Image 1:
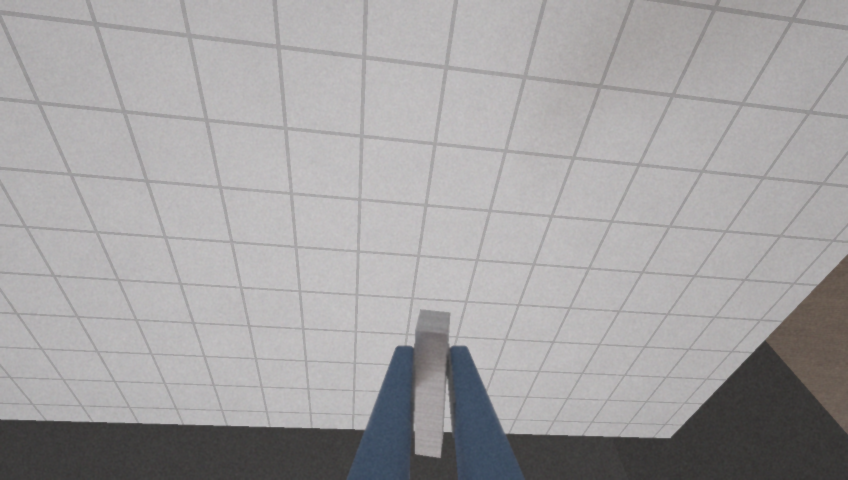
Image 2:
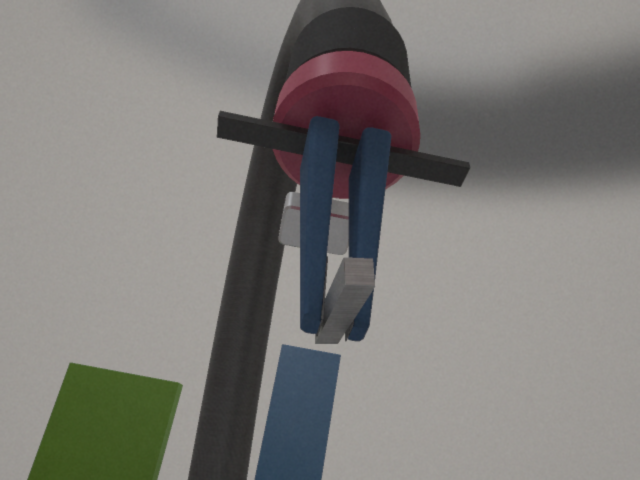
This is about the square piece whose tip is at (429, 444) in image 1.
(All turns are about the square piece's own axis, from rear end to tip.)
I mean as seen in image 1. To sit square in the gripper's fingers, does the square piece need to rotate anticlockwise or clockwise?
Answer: Anticlockwise

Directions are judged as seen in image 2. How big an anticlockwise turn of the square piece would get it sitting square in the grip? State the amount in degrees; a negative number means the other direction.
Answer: -8.4

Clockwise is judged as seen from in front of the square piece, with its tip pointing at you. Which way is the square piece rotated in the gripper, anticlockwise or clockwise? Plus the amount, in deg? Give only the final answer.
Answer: Anticlockwise, 8.4°
